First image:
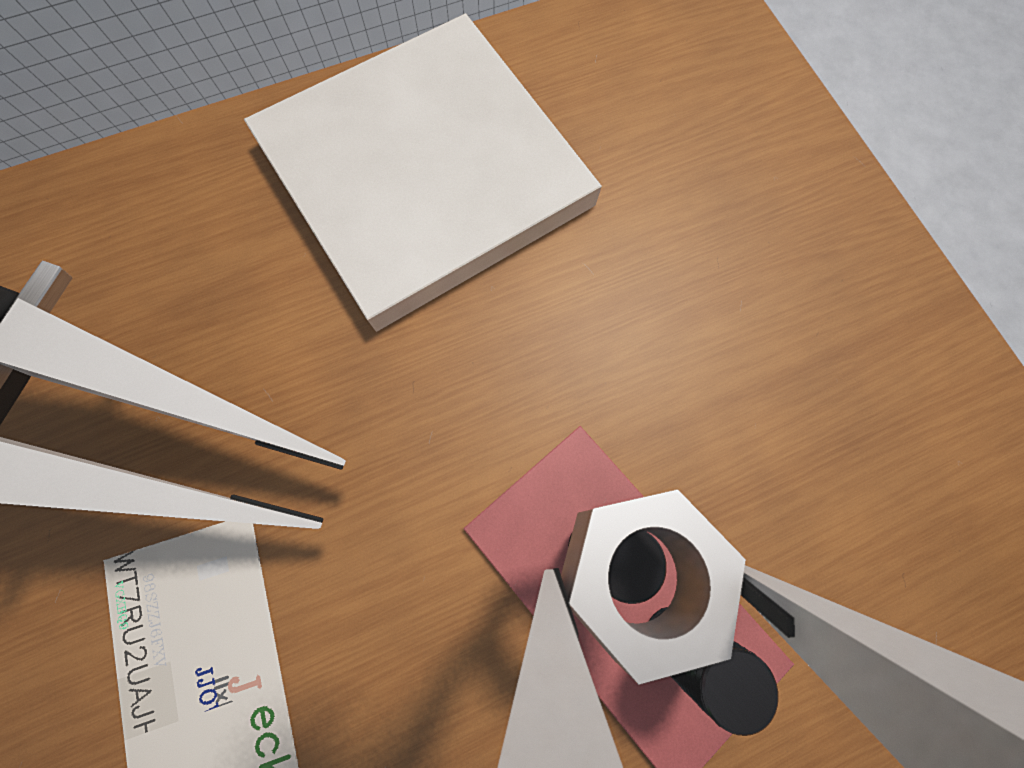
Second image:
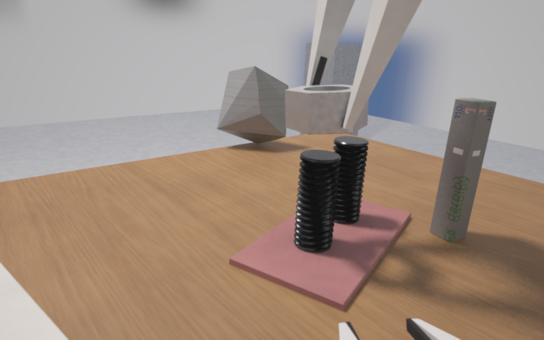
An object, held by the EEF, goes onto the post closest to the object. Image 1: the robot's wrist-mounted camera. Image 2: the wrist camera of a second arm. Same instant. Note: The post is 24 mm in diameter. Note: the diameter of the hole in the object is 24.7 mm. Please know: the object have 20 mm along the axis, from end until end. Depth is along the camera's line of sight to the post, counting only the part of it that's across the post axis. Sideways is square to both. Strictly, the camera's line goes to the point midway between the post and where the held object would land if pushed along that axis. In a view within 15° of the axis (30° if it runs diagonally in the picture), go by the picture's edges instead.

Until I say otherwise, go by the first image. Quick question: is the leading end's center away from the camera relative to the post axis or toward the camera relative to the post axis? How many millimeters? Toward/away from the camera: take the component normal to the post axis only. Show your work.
The first image: leading end at (633,574), post at (631,564)
The second image: leading end at (326,126), post at (320,154)
Let g be the gap along the axis, d the offset away from the first image's camera, and s the offset downward in the first image
s ≈ 2.1 mm
In the first image it looks 1.4 mm out along the axis: 0.29 g + 0.96 d - 0.02 s = 1.4
In the second image it looks 15.5 mm out along the axis: 0.96 g + 0.27 d - 0.01 s = 15.5
Solving: g = 17.2 mm, d = -3.7 mm
Final answer: Toward, 3.7 mm
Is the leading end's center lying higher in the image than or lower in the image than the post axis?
Lower
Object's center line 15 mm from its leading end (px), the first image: (651,578)
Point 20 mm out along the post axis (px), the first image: (651,575)
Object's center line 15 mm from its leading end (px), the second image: (326,98)
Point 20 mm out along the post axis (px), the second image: (323,119)
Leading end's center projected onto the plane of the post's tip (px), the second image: (323,156)
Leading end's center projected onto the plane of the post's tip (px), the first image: (617,565)
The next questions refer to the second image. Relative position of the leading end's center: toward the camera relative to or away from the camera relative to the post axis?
Toward
